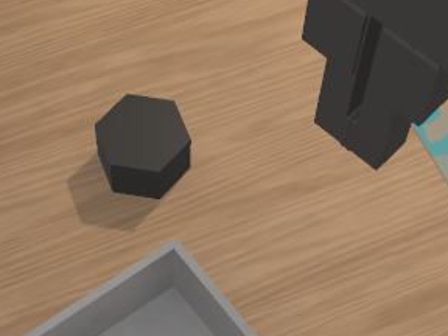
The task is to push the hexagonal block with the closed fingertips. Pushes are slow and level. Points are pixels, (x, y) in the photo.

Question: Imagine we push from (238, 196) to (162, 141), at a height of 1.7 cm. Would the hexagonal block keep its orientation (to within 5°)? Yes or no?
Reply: No

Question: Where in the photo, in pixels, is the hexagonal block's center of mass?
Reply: (143, 146)

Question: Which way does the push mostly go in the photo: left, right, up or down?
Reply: left
